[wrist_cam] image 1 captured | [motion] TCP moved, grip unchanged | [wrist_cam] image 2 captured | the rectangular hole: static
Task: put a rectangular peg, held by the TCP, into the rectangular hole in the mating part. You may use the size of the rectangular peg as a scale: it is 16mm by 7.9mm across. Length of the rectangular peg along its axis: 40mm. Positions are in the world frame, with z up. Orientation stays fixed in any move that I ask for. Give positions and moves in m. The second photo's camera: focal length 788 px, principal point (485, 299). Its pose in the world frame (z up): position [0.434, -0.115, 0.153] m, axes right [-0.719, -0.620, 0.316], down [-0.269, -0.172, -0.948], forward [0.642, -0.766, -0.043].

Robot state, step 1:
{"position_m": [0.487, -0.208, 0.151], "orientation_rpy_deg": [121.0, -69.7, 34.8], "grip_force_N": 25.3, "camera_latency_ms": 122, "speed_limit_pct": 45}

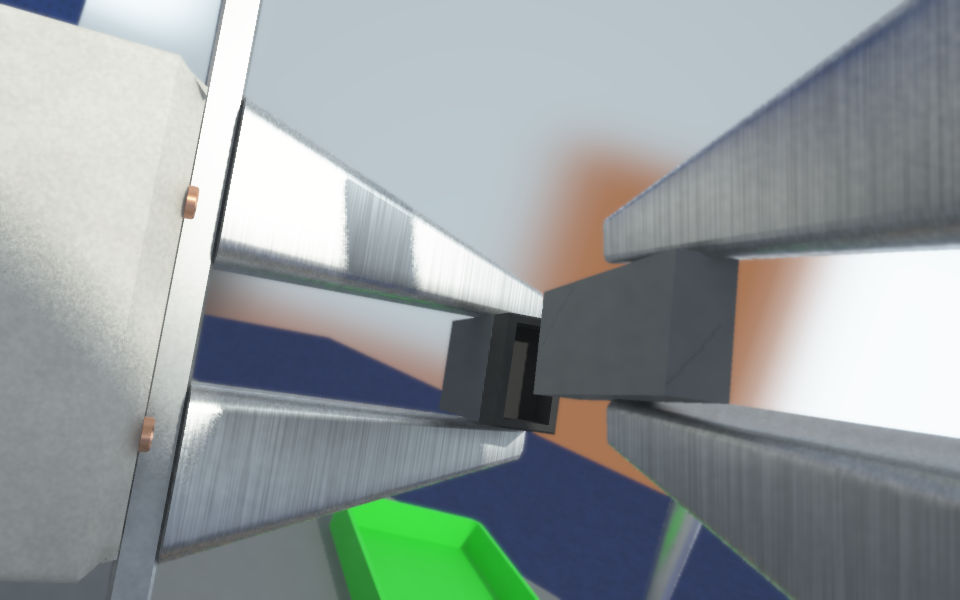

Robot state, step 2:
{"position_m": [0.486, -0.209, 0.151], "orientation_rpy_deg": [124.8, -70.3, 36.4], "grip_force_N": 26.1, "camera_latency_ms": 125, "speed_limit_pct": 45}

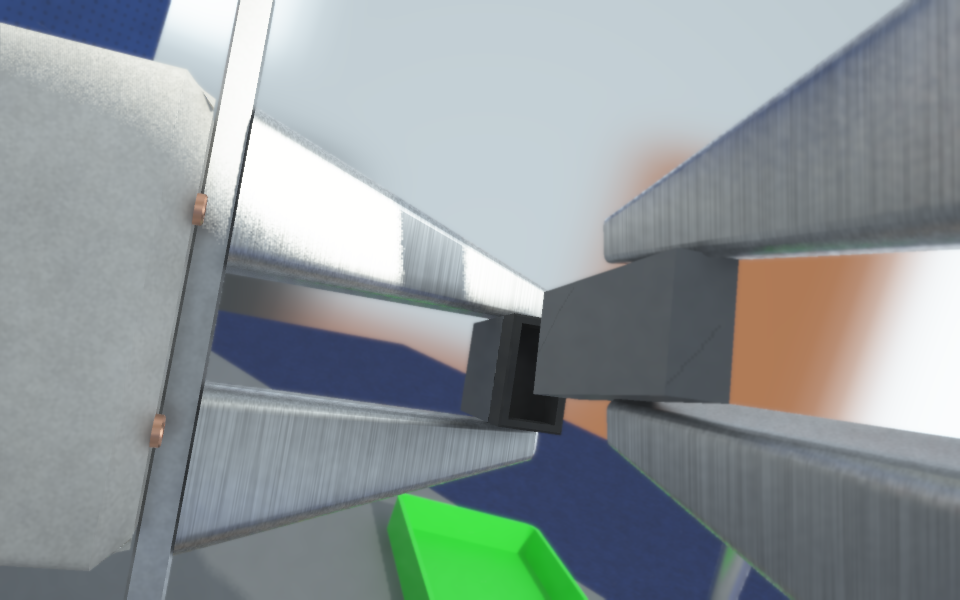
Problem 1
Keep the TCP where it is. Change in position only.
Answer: [0.000, 0.000, 0.000]

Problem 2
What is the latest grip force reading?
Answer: 26.1 N

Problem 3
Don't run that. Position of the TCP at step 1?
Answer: [0.487, -0.208, 0.151]
